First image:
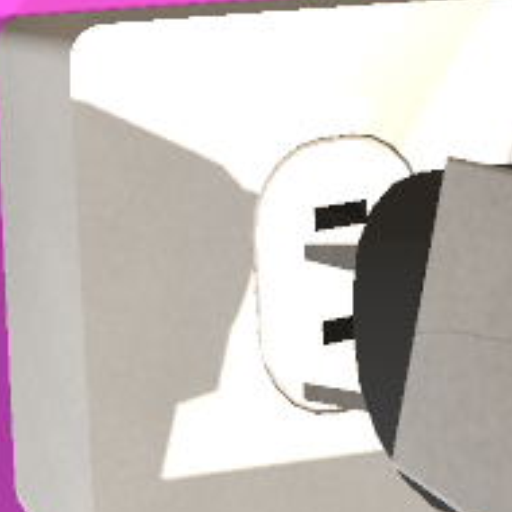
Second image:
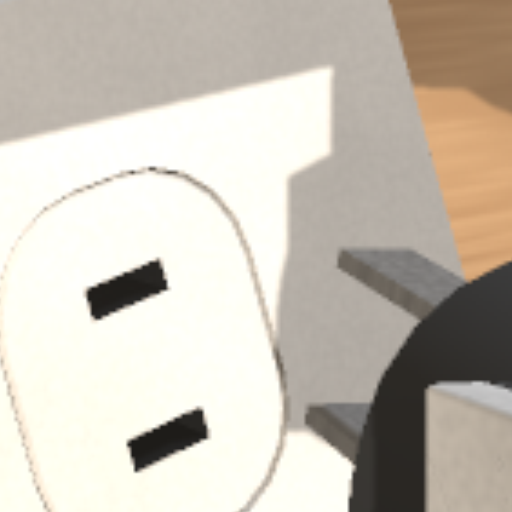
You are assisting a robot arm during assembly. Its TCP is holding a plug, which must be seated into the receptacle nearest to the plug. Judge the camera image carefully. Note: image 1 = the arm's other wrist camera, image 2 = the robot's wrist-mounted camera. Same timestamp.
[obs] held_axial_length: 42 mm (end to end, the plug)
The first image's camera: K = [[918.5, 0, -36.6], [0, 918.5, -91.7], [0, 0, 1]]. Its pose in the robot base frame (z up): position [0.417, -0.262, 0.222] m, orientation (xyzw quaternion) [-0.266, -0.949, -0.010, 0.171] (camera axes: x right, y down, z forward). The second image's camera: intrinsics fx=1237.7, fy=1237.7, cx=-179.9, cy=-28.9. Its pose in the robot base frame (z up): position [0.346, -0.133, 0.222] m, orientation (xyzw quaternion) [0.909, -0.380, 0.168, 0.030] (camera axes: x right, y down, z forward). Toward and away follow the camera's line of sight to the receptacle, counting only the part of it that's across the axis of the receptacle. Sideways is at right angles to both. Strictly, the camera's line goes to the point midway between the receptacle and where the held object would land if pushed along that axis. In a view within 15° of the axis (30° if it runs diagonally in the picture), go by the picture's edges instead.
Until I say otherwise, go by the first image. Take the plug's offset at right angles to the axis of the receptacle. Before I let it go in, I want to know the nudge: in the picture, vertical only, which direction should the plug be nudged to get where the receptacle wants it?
Up
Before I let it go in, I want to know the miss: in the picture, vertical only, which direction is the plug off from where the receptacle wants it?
Down
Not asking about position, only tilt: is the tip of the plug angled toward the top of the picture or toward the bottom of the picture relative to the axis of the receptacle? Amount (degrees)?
16 degrees down
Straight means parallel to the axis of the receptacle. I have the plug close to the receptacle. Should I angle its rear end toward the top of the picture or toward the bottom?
Bottom
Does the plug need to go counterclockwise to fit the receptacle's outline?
Yes
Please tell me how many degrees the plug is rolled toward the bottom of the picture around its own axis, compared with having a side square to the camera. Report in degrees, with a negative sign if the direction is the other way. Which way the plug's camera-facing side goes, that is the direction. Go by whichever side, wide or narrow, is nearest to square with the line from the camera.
-5
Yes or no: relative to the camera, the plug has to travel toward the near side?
No
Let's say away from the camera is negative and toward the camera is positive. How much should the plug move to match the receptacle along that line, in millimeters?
-10 mm
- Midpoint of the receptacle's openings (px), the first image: (345,271)
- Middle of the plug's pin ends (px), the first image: (324,324)
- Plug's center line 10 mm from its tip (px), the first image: (408,331)
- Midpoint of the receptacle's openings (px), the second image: (147,364)
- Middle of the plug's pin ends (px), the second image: (353,333)
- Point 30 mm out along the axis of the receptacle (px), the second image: (445,480)
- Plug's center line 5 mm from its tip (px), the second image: (399,366)
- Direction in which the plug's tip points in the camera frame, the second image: [-0.27, -0.20, 0.94]
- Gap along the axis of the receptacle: 10 mm
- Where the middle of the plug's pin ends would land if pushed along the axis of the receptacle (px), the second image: (262,308)
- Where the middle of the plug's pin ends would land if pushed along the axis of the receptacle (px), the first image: (258,291)
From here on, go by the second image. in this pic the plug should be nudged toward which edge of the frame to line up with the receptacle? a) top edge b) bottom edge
b
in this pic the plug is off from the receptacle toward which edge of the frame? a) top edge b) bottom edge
a
